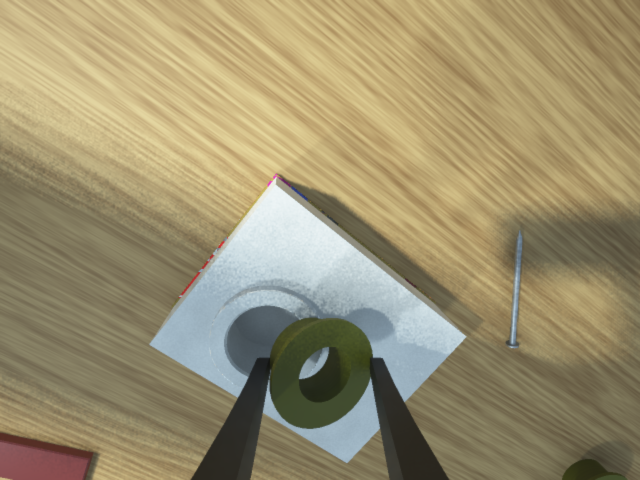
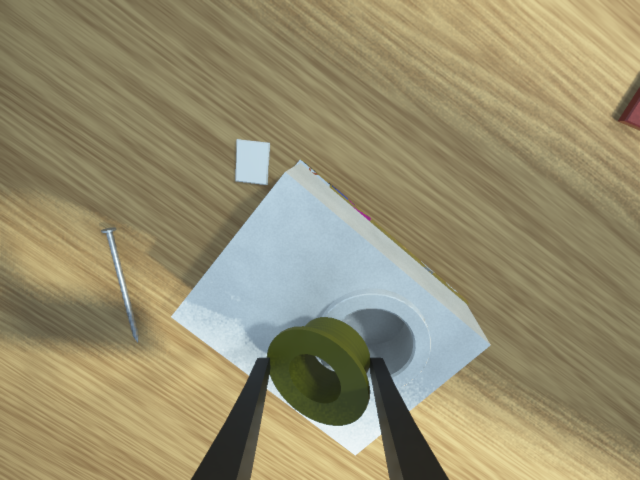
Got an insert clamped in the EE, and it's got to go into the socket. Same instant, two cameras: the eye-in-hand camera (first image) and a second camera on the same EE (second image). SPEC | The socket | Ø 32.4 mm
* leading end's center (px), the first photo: (305, 353)
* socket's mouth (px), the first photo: (267, 343)
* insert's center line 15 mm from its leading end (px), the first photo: (323, 372)
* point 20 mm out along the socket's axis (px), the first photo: (265, 373)
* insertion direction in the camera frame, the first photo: [-0.11, -0.25, 0.96]
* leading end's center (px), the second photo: (334, 350)
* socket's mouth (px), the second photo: (372, 345)
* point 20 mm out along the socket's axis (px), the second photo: (374, 378)
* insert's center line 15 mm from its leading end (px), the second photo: (316, 375)
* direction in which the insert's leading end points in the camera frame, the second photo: [0.45, -0.34, 0.83]
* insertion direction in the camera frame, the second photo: [0.11, -0.30, 0.95]
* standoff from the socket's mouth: 7.0 mm
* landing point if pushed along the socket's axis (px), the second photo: (335, 340)
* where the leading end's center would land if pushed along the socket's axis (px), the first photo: (304, 344)

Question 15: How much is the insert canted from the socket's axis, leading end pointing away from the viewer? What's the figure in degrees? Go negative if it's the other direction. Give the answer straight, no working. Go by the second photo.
-5

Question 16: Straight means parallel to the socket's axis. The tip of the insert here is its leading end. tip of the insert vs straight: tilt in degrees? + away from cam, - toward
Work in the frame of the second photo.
-5°

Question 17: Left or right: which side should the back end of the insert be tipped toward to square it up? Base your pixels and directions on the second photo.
Right

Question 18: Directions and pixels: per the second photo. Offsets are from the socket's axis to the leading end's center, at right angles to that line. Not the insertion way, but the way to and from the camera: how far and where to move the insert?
1.4 mm farther from the camera

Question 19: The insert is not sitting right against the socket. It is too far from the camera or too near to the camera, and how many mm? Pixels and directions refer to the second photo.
Too near to the camera, by 1.4 mm.

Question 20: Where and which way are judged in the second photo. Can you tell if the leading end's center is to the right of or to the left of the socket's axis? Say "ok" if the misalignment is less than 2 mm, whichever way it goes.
left

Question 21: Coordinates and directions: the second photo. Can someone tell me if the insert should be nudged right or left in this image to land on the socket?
It should be nudged right.

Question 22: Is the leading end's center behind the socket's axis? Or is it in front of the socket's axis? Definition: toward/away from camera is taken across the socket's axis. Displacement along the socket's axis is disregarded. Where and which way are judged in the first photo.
behind

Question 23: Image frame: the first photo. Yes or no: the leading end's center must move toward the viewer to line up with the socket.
yes
